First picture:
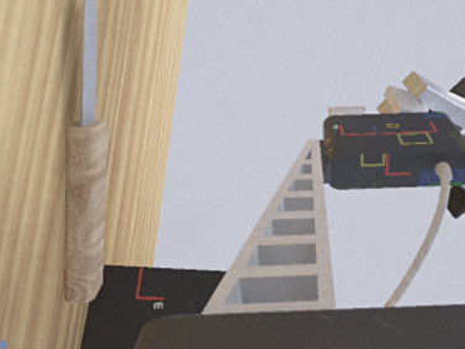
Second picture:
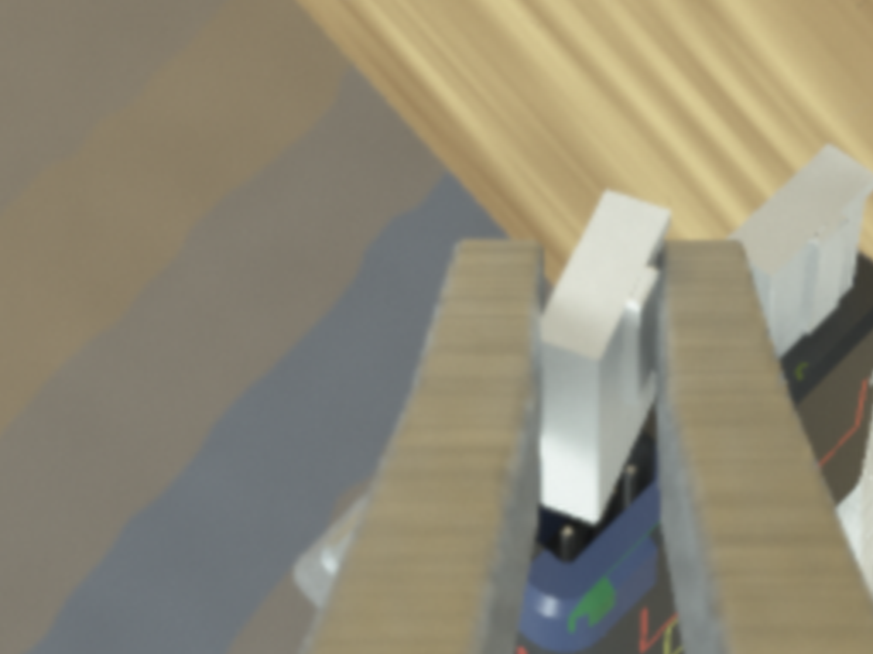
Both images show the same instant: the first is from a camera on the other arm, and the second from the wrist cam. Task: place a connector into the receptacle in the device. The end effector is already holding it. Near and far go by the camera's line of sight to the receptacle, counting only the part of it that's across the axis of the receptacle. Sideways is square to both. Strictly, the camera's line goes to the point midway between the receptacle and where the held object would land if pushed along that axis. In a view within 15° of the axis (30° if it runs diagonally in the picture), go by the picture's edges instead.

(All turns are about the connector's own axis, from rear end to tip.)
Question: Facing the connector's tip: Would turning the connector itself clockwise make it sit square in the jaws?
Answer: Yes

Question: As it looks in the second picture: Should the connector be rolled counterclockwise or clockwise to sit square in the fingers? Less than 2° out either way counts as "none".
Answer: Counterclockwise

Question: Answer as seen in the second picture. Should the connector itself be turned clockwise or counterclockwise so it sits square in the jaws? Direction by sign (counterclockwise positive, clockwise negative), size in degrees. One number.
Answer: 21.9

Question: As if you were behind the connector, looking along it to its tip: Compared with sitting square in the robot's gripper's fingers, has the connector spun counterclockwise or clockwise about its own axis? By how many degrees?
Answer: Clockwise, 21.9°

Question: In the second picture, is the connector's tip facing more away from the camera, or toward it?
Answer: Away

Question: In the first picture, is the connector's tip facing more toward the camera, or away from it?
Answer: Toward
